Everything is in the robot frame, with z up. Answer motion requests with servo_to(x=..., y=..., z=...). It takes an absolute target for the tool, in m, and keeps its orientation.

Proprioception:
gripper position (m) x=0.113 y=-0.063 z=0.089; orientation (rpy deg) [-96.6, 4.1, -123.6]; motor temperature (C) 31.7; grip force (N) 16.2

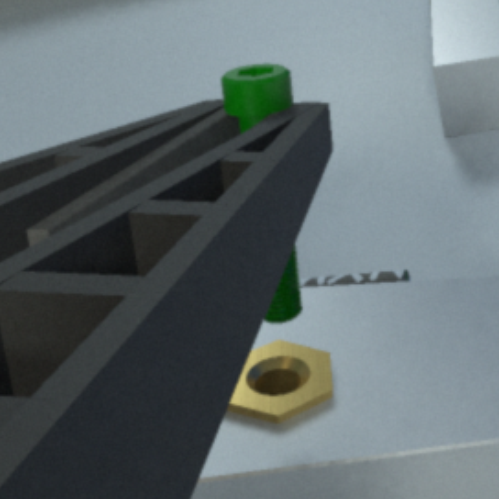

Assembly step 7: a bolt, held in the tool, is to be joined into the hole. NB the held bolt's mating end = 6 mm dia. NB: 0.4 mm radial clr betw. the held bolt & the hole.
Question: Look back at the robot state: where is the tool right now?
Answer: x=0.113 y=-0.063 z=0.089
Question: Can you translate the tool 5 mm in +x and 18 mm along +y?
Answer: servo_to(x=0.118, y=-0.045, z=0.089)
